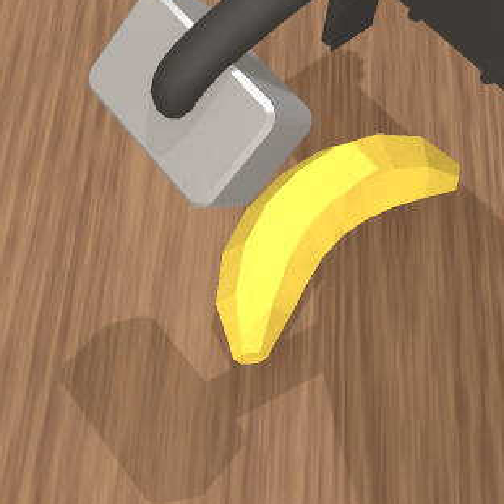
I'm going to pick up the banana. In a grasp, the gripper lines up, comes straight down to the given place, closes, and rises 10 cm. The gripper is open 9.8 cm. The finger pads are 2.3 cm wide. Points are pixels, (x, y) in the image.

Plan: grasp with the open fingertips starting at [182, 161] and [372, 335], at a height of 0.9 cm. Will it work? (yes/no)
yes
